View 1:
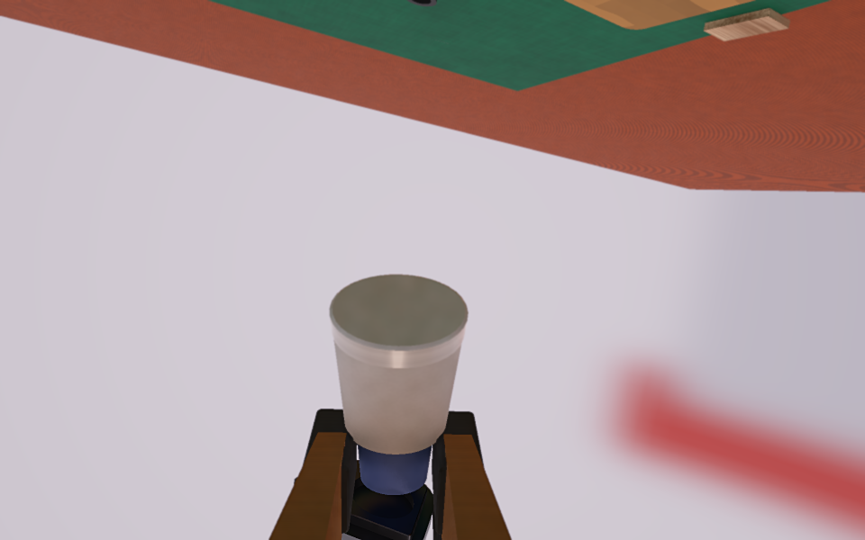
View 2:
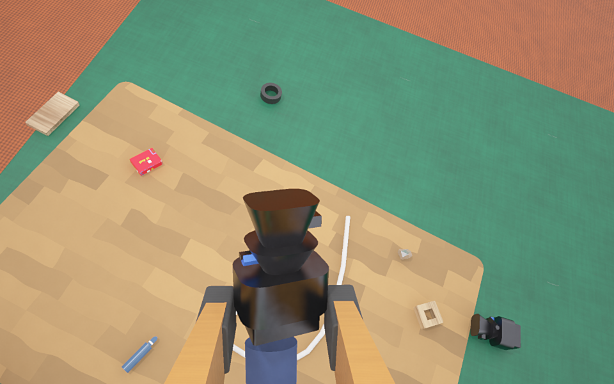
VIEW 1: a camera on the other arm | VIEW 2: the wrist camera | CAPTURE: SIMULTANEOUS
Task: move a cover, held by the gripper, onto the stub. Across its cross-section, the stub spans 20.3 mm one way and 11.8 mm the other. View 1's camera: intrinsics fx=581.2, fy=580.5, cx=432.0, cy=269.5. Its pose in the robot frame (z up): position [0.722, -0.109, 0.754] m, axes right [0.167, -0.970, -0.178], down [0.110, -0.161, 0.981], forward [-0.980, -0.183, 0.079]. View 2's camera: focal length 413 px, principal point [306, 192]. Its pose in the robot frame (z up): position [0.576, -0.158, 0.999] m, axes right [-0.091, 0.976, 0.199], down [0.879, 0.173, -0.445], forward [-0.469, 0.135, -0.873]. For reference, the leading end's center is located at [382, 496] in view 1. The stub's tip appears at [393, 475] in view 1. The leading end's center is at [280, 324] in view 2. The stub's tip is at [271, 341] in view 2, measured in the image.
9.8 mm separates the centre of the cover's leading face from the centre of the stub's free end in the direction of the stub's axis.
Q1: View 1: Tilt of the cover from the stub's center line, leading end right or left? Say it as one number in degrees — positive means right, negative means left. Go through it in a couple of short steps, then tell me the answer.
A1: Leading end at [382, 496]
30 mm back along its center line: [382, 526]
If it were straight, that would be at [382, 523]
The difference has a component of 0.3 px left
At about 2.84 px/mm, that's 0.3 / 2.84 = 0.1 mm
Its rear end leans asin(0.1 / 30) = 0° that way
So: 0

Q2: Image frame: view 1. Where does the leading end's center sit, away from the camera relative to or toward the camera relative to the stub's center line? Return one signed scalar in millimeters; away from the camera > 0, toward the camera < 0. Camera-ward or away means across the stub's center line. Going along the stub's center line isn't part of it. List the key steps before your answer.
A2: View 1: leading end at [382, 496], stub at [393, 475]
View 2: leading end at [280, 324], stub at [271, 341]
Let g be the gap along the axis, d the offset away from view 1's camera, and s the offset to the right in view 1
s ≈ -3.6 mm
In view 1 it looks 6.2 mm out along the axis: 0.33 g - 0.94 d - 0.03 s = 6.2
In view 2 it looks 5.9 mm out along the axis: 0.8 g + 0.6 d + 0.03 s = 5.9
Solving: g = 9.8 mm, d = -3.0 mm
So: -3.0

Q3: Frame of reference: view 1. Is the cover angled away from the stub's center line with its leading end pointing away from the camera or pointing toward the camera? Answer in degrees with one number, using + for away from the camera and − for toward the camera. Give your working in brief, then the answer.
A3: Leading end at [382, 496]
30 mm back along its center line: [382, 526]
If it were straight, that would be at [382, 523]
The difference has a component of 3.3 px toward the camera
At about 2.98 px/mm, that's 3.3 / 2.98 = 1.1 mm
Its rear end leans asin(1.1 / 30) = 2° that way, so its leading end points away from the camera
So: 2

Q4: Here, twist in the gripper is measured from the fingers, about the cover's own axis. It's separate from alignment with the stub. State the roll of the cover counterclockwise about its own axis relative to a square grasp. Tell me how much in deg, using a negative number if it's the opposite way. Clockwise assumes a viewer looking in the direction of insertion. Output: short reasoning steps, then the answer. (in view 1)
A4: Across its leading end, its midline runs from [345, 482] to [420, 510]
Square in the fingers, that would run from [341, 495] to [422, 496]
So it's rolled about 19° counterclockwise
So: 19

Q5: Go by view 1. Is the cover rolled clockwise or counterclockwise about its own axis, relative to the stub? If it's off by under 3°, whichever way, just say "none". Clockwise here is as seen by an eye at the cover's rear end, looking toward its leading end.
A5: Counterclockwise

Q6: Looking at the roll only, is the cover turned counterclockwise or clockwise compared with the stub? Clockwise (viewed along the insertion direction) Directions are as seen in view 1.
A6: Counterclockwise
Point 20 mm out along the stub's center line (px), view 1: [393, 496]
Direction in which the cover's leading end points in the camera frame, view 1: [0.06, -0.65, -0.76]
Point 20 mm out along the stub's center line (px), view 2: [271, 296]
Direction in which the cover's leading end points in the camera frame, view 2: [-0.03, 0.95, 0.32]
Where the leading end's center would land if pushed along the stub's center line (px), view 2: [280, 347]
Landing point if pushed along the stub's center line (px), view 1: [381, 485]

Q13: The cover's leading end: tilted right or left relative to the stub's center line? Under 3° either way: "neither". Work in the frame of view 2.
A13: neither

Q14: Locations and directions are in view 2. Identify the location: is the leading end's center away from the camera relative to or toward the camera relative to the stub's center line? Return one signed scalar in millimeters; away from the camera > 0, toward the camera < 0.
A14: -3.2
